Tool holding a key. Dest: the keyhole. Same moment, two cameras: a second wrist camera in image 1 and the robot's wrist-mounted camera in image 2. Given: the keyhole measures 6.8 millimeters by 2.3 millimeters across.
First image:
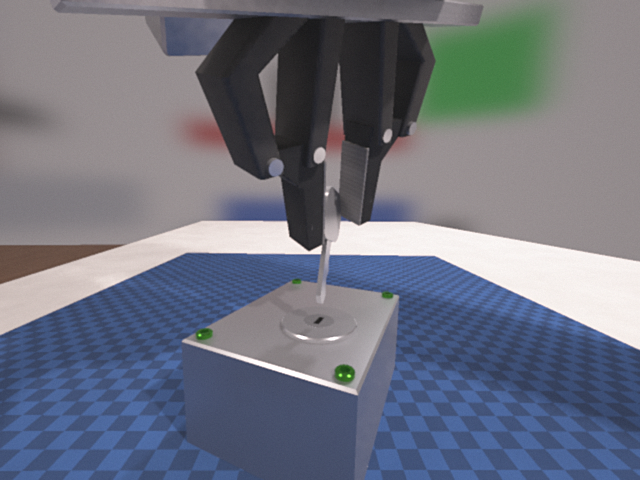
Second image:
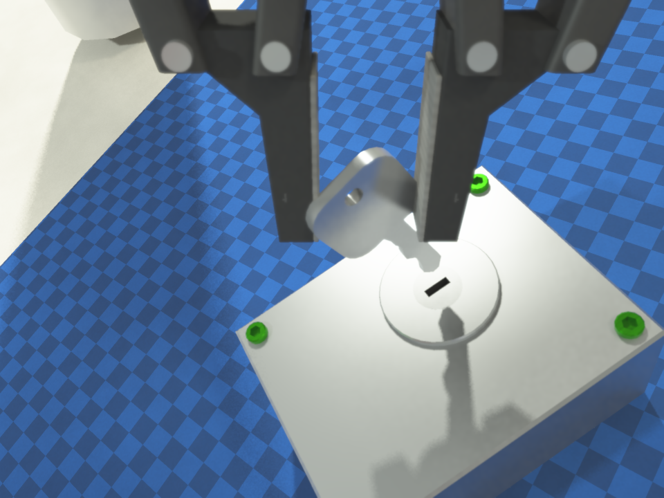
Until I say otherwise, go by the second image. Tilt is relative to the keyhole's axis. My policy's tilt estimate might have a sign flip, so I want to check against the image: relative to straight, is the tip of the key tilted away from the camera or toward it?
The tip is tilted away from the camera.

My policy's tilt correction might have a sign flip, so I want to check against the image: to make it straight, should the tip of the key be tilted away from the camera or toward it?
The tip should be tilted toward the camera.

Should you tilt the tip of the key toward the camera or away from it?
toward

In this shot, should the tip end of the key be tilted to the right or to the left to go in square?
It should be tilted to the left.

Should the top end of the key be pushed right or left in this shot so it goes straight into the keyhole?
Right.

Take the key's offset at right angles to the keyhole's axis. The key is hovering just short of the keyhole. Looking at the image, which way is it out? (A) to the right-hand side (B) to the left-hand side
A

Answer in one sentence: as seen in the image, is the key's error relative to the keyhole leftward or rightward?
Its error is rightward.

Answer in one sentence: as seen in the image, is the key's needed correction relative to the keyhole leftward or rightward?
Its needed correction is leftward.

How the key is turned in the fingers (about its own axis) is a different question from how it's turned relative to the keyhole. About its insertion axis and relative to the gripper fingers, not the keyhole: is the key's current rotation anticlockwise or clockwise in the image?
anticlockwise

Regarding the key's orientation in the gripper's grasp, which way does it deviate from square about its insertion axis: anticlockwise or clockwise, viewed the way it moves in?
Anticlockwise

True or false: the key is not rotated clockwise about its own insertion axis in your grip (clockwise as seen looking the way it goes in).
True

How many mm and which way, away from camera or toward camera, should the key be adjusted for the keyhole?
1.1 mm toward the camera.

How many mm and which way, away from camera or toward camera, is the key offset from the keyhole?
1.1 mm away from the camera.
